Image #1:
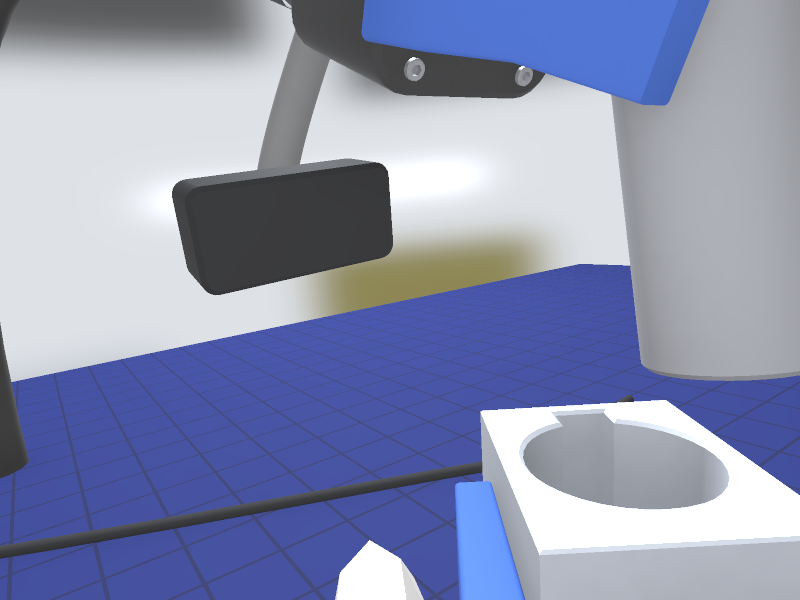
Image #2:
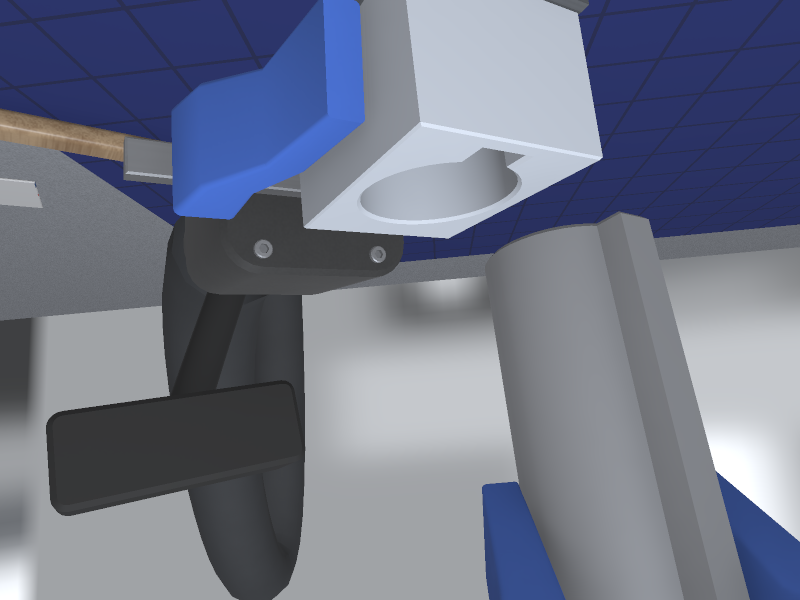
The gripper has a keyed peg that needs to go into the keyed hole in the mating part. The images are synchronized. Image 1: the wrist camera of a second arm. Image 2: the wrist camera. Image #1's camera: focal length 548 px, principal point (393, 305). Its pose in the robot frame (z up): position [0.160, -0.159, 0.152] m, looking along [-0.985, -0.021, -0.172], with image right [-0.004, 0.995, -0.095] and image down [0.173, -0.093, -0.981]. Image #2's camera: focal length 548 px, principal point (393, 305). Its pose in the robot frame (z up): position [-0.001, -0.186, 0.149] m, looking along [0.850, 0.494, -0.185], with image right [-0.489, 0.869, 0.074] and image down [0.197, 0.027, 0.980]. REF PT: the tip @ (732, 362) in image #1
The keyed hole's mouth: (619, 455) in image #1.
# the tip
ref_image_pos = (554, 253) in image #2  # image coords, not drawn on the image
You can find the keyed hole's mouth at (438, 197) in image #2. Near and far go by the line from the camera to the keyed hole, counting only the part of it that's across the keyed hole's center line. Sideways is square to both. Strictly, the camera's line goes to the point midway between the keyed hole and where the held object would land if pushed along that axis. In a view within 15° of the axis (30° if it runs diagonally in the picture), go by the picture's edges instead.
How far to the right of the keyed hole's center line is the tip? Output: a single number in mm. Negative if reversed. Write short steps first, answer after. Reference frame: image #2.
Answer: Tip at (554, 253), keyed hole at (438, 197)
Gap along the axis ≈ 11.9 mm
Pushed straight in, it lands at (545, 195)
Its miss has a component of 106.6 px to the right
Scale that way ≈ 5.3 px/mm
Offset = 106.6 / 5.3 = 20.1 mm
Answer: 20.1
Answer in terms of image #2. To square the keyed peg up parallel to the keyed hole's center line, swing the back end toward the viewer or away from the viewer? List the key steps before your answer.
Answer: If it were straight, the keyed peg would be seen about 77° from end-on
It's seen about 70° from end-on
Its back end leans 77 - 70 = 7° toward the viewer, so its tip points away from the viewer
Answer: away
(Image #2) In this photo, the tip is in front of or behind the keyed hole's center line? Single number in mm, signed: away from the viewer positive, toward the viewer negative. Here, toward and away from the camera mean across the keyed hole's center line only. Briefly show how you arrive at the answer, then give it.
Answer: Image #2: tip at (554, 253), keyed hole at (438, 197)
Image #1: tip at (732, 362), keyed hole at (619, 455)
Let g be the gap along the axis, d the offset away from image #2's camera, and s the offset to the right in image #2
s ≈ 20.1 mm
In image #2 it looks 13.7 mm out along the axis: 0.94 g + 0.34 d - 0.03 s = 13.7
In image #1 it looks 17.0 mm across the axis (right is positive): 0.9 d + 0.43 s = 17.0
Solving: g = 11.9 mm, d = 9.3 mm
Answer: 9.3
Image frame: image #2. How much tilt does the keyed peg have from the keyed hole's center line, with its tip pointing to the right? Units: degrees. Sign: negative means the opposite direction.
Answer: -2
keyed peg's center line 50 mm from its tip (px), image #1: (700, 55)
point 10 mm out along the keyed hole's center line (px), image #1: (620, 395)
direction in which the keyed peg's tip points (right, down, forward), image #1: [0.13, 0.99, 0.05]
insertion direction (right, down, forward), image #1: [0.06, 0.98, 0.18]
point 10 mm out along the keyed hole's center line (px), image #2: (444, 248)
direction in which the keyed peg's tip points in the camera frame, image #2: [-0.10, -0.95, 0.30]
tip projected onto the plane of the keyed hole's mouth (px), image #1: (729, 430)
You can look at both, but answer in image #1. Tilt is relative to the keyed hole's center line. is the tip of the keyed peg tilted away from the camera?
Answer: no
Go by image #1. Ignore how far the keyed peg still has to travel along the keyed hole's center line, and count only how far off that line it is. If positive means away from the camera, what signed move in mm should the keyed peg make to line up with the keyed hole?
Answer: -15.6 mm
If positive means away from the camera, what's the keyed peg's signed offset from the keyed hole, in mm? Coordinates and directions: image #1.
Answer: +15.6 mm
